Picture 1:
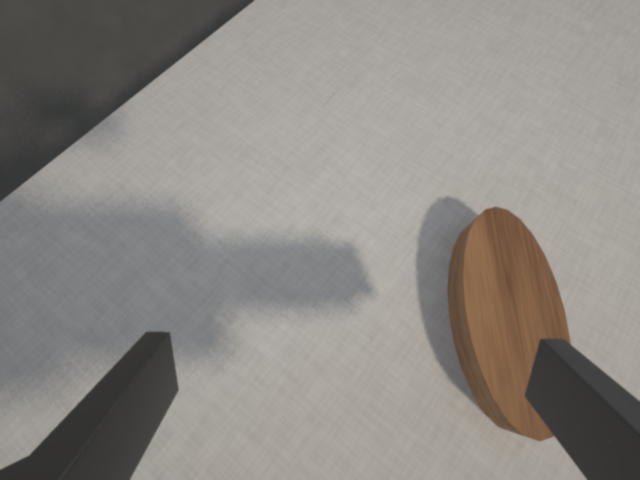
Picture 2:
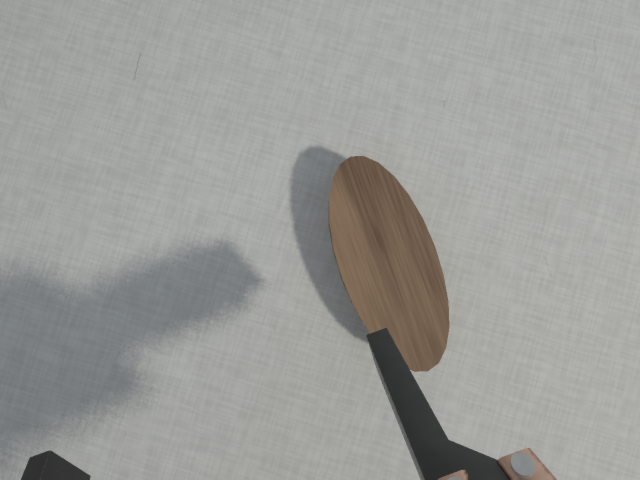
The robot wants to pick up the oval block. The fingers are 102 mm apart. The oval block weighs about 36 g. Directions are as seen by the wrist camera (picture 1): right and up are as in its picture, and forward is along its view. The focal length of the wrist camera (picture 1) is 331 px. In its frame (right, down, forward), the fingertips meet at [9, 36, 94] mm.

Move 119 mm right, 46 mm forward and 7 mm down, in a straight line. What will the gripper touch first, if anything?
The oval block
